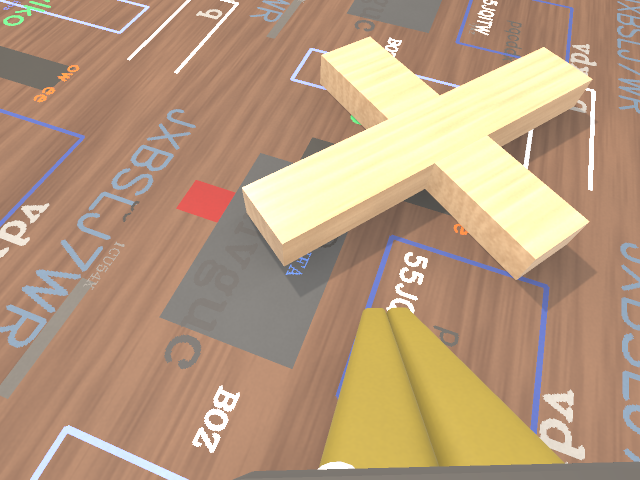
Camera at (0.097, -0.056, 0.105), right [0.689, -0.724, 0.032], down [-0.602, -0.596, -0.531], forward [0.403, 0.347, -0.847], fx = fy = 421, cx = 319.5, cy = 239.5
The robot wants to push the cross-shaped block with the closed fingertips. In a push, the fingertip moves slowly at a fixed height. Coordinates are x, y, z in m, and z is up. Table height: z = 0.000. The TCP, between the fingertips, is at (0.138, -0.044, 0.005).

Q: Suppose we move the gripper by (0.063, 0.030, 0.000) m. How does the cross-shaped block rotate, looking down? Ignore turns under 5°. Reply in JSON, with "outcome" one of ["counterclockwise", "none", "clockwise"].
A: {"outcome": "none"}
